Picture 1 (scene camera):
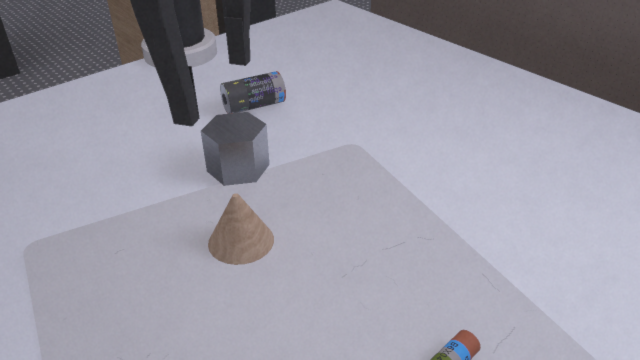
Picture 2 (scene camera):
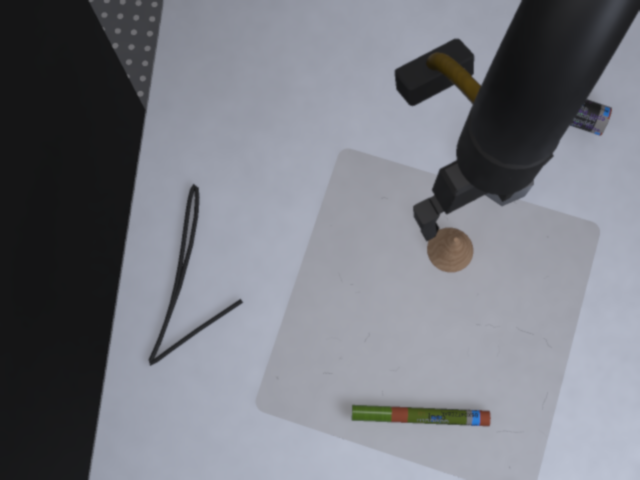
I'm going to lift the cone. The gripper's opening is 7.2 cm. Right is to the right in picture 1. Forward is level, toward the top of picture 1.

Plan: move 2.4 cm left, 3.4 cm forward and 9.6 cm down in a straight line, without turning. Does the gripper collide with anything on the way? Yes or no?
Yes
